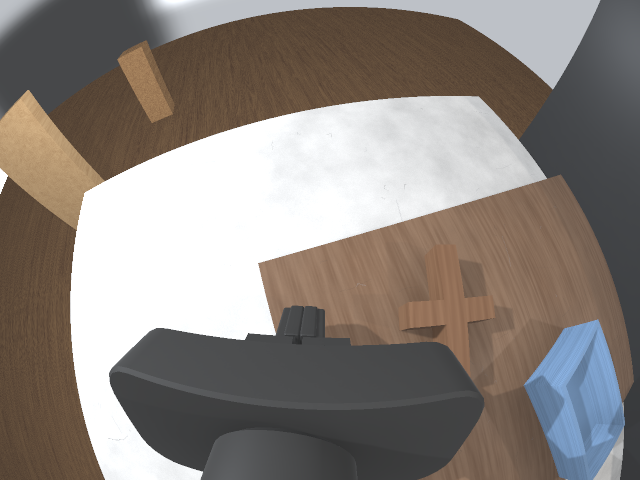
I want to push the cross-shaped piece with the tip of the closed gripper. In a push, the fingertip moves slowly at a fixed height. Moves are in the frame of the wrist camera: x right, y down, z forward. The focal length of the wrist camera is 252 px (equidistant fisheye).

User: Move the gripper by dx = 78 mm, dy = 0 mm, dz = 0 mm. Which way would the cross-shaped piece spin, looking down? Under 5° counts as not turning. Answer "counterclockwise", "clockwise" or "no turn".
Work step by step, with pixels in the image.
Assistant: The push goes from (304, 317) to (426, 312).
In the image, it goes mostly right.
The center of mass is at (448, 313).
The push's line passes through the center of mass.
Pushing right, through the center of mass, slides it with almost no turn.
Answer: no turn

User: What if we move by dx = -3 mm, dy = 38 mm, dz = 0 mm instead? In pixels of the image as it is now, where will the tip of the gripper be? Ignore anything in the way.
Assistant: (300, 370)

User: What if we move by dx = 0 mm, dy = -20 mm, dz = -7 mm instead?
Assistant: (303, 286)
